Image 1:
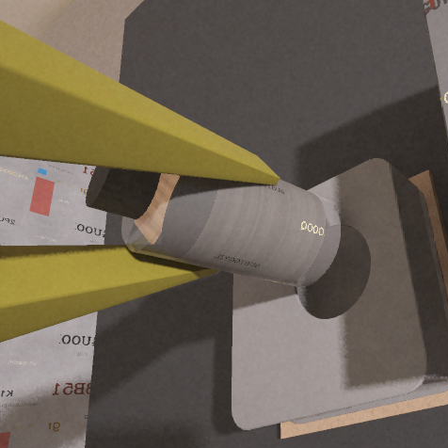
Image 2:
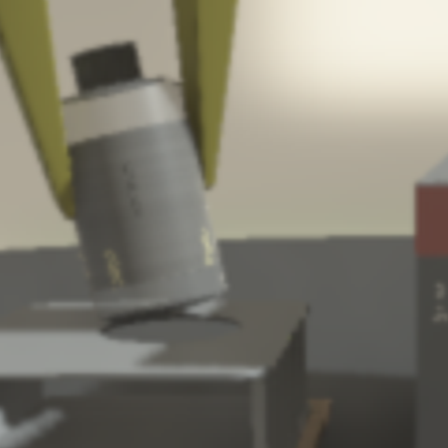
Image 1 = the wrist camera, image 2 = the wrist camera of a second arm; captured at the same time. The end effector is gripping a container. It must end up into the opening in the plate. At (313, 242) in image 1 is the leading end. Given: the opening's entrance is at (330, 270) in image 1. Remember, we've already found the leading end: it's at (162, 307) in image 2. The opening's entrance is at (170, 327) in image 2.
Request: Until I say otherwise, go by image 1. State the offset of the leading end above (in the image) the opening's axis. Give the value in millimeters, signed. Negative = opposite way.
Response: 7.7
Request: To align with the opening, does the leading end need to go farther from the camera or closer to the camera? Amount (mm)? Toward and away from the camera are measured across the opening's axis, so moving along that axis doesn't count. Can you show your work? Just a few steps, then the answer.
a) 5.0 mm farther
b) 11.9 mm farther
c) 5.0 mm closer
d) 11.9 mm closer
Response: Image 1: leading end at (313, 242), opening at (330, 270)
Image 2: leading end at (162, 307), opening at (170, 327)
Let g be the gap along the axis, d the offset away from image 1's camera, and s the offset downward in image 1
s ≈ -7.7 mm
In image 1 it looks 10.7 mm out along the axis: 0.66 g + 0.75 d + 0.03 s = 10.7
In image 2 it looks 5.8 mm out along the axis: 0.98 g + 0.15 d - 0.13 s = 5.8
Solving: g = 3.1 mm, d = 11.9 mm
=> d
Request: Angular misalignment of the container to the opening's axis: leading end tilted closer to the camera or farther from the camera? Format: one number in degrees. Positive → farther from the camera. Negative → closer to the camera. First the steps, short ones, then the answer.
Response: If it were straight, the container would be seen about 45° from end-on
It's seen about 55° from end-on
Its rear end leans 55 - 45 = 10° farther from the camera, so its leading end points closer to the camera
=> -10
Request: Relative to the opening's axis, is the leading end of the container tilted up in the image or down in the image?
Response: up
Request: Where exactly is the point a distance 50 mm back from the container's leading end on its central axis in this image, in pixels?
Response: (191, 203)
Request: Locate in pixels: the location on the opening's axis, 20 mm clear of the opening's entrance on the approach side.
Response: (295, 257)
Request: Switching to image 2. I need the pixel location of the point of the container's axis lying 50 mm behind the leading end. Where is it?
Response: (122, 136)
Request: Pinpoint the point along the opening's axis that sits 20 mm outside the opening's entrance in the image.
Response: (166, 255)
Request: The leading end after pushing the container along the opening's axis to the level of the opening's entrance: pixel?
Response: (162, 318)
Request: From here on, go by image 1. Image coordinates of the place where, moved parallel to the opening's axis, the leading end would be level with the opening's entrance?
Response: (318, 244)
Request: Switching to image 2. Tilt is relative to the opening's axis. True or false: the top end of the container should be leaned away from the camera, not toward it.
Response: False
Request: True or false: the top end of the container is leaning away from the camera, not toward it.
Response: True
